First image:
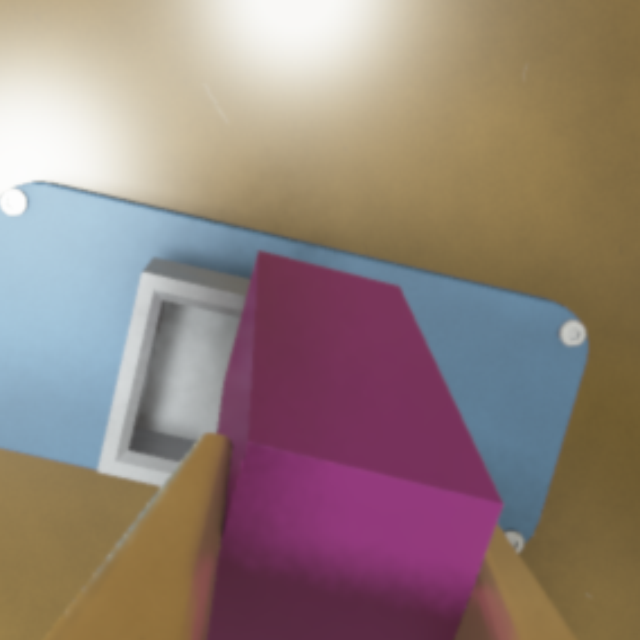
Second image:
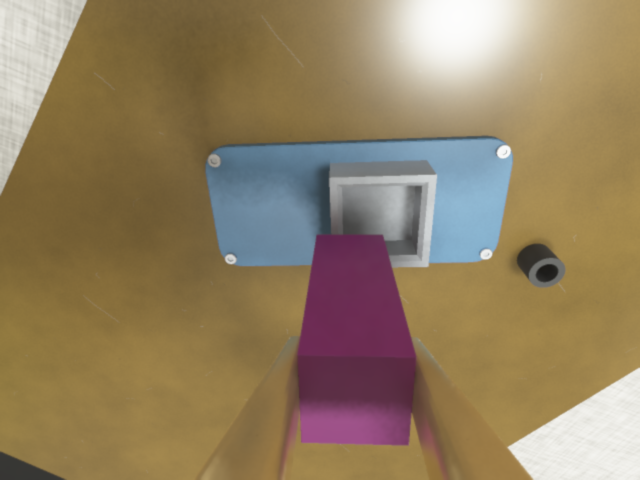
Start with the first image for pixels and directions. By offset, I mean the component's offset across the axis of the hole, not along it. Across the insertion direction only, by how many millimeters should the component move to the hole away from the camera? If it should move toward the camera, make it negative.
+13.0 mm

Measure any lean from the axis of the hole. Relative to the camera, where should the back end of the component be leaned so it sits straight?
Toward the camera

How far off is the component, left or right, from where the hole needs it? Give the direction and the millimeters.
17.9 mm right

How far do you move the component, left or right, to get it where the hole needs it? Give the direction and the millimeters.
17.9 mm left
